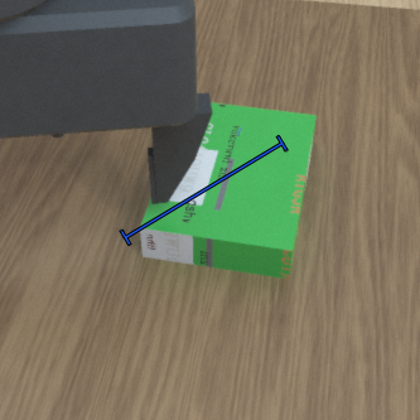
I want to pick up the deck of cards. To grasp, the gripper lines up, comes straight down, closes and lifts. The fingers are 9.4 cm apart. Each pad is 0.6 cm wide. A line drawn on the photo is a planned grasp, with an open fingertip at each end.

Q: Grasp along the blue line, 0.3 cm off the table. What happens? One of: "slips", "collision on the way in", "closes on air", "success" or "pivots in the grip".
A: collision on the way in
